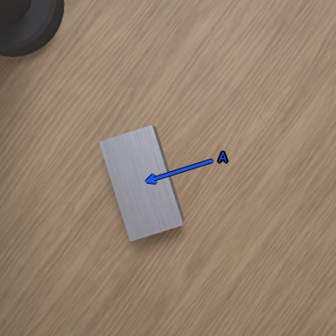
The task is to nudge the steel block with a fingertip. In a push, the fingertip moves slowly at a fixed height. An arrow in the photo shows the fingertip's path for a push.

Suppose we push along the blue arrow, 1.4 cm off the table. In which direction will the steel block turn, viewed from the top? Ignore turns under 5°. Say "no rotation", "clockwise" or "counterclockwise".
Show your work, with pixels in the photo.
The push goes from [211, 160] to [147, 180].
In the photo, it goes mostly left.
The center of mass is at [143, 181].
The push's line passes through the center of mass.
Pushing left, through the center of mass, slides it with almost no turn.
Answer: no rotation
